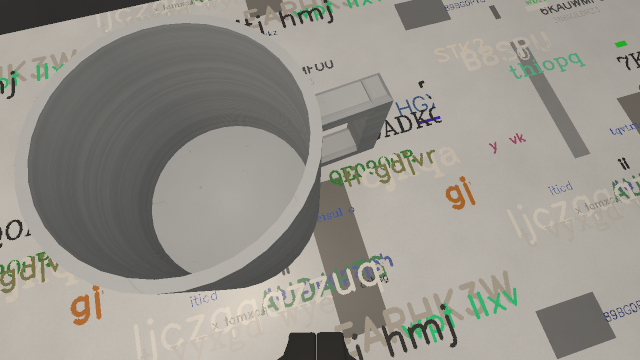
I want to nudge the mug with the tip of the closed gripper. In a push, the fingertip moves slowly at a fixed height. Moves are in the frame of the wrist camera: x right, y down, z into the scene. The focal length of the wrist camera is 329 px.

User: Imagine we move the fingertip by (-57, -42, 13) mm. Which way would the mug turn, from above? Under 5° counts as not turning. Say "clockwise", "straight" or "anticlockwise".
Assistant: clockwise
